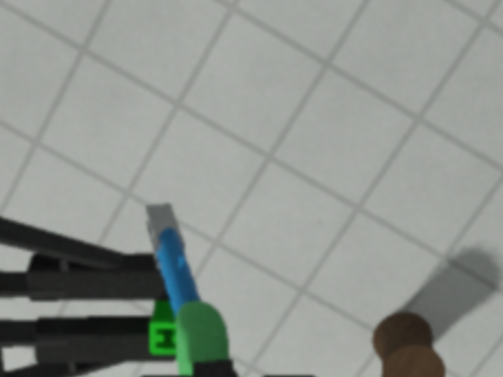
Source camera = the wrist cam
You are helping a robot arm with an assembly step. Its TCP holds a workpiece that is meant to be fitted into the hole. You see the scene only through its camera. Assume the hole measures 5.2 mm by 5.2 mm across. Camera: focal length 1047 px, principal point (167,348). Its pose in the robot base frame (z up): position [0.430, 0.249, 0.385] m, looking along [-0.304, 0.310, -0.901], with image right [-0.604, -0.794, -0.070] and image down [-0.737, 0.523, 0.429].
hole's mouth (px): (167,338)
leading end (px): (158,215)
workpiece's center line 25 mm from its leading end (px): (176,271)
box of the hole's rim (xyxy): [155, 328, 179, 349]
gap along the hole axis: 6 mm
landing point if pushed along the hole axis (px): (160,203)
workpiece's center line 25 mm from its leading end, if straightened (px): (148,272)
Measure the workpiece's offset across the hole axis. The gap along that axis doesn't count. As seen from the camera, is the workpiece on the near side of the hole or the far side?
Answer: near
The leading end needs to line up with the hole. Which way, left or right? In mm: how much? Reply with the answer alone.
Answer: 6 mm right
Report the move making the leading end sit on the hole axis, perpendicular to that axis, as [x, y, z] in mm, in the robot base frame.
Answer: [-25.9, 18.0, -3.0]
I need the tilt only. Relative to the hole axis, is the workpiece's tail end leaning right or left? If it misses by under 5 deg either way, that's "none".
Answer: right
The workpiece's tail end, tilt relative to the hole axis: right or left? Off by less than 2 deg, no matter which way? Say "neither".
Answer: right
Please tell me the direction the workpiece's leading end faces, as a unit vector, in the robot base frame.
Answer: [0.20, 0.11, -0.97]
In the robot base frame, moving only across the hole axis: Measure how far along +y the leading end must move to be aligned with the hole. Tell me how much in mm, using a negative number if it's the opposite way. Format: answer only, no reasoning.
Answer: 18
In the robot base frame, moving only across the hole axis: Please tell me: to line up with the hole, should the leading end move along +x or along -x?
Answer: -x
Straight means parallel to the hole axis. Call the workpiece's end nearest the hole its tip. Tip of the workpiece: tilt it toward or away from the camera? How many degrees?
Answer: Toward, 2°
